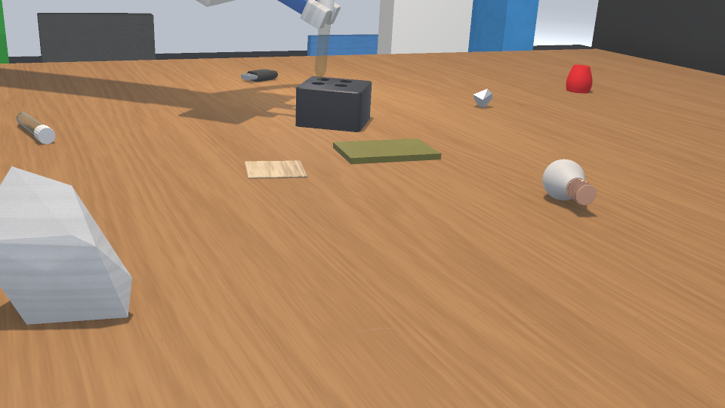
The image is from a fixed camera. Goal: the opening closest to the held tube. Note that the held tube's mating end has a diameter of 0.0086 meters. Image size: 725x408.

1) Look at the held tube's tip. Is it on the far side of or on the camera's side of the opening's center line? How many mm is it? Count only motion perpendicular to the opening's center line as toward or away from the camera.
Hard to tell from this view: somewhere between 3 mm to the camera's side and 14 mm to the far side. I'd look again from closer, or from another side.

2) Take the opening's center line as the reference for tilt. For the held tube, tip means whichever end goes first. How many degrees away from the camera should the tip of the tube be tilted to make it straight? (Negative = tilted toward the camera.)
9°

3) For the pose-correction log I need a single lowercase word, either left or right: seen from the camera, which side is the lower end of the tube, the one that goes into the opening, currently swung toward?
left
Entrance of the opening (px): (318, 83)
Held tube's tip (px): (319, 80)
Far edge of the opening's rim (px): (318, 82)
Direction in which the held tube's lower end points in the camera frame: [-0.11, 0.98, 0.18]
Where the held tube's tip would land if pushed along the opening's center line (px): (319, 83)
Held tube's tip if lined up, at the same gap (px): (318, 81)
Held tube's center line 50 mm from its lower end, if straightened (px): (321, 12)
